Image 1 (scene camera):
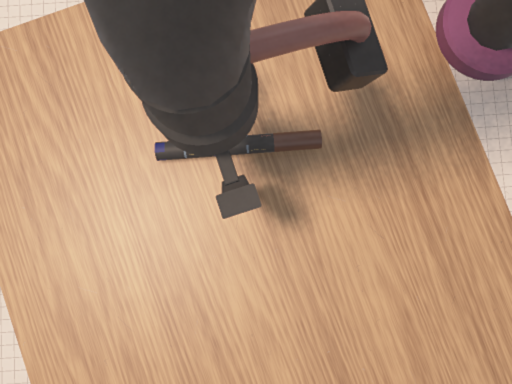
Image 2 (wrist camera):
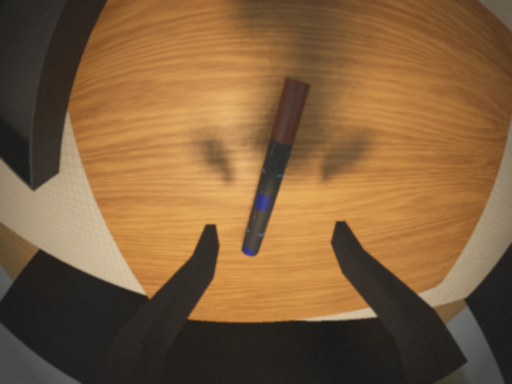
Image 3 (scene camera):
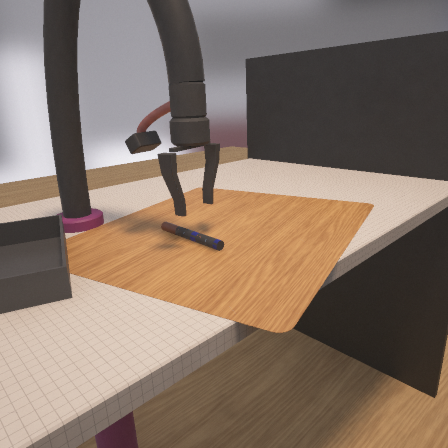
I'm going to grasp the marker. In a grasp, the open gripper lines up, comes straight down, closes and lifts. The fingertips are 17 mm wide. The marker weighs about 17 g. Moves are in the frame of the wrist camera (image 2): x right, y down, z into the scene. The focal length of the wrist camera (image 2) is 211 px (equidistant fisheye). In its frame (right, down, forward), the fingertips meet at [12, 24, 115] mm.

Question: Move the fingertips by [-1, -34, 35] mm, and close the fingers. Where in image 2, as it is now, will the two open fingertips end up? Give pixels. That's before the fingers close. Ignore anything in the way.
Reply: [225, 178] and [315, 177]

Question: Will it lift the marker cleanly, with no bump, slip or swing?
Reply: Yes.

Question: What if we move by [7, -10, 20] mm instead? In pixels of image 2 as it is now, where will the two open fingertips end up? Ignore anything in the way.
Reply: [234, 214] and [332, 211]

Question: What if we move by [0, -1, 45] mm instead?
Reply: [228, 223] and [312, 221]
